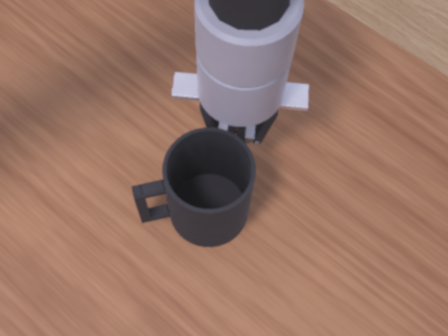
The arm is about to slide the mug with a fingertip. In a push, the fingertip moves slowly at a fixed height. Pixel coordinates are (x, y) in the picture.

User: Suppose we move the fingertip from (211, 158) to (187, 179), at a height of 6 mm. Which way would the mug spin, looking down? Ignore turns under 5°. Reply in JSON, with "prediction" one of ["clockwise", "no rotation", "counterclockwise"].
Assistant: {"prediction": "counterclockwise"}
